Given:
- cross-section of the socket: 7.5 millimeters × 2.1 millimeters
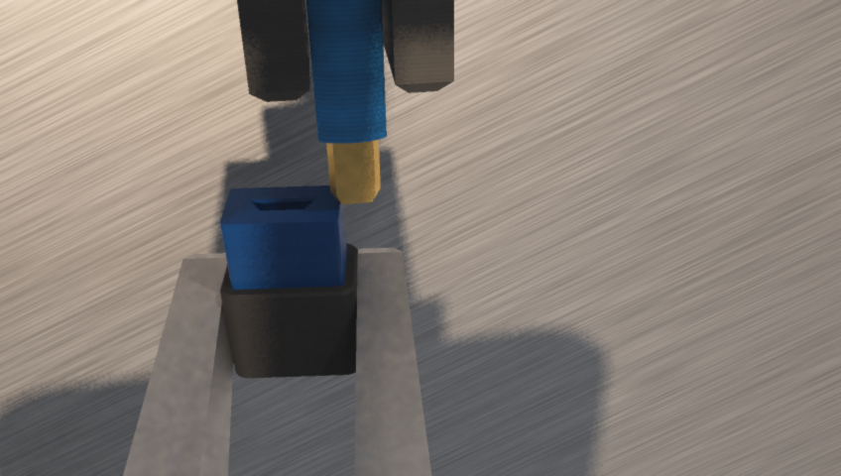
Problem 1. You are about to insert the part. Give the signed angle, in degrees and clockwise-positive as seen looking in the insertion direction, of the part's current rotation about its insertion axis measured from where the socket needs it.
-5°
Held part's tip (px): (356, 201)
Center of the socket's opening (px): (282, 204)
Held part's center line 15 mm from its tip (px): (349, 89)
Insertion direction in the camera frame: [0.02, 0.83, 0.56]
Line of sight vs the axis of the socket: 59°

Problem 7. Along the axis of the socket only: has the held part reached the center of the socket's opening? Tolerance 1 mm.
Yes
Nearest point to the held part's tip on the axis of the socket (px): (282, 203)
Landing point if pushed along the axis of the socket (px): (356, 202)
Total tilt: 1°
